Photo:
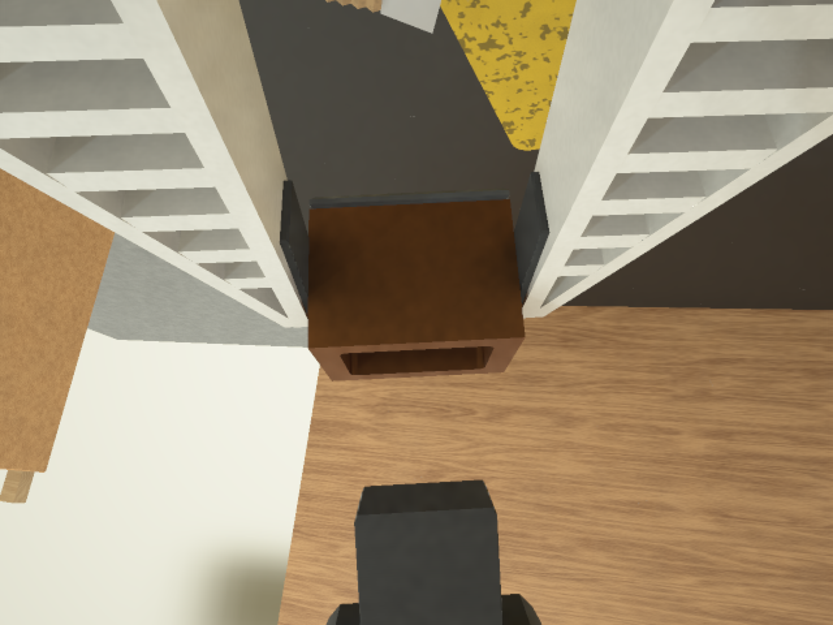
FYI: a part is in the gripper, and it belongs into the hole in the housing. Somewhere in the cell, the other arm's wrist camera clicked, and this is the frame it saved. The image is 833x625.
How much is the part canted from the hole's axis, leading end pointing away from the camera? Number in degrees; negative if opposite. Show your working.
If it were straight, the part would be seen about 89° from end-on
It's seen about 110° from end-on
Its back end leans 110 - 89 = 21° farther from the camera, so its leading end points closer to the camera
=> -21
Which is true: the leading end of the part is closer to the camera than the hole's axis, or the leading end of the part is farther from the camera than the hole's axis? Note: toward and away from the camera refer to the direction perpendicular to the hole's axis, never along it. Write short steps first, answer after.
Leading end at (424, 496), hole at (417, 361)
Gap along the axis ≈ 21.7 mm
Pushed straight in, it lands at (417, 367)
Its miss has a component of 5.6 px farther from the camera
Scale that way ≈ 1.31 px/mm
Offset = 5.6 / 1.31 = 4.3 mm
=> farther
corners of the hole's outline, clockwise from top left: (338, 353), (495, 345), (484, 368), (350, 375)
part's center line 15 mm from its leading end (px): (429, 585)
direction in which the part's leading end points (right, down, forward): [-0.05, -1.00, -0.04]
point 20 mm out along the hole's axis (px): (423, 484)
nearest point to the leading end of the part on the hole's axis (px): (424, 495)
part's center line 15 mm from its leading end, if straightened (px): (429, 596)
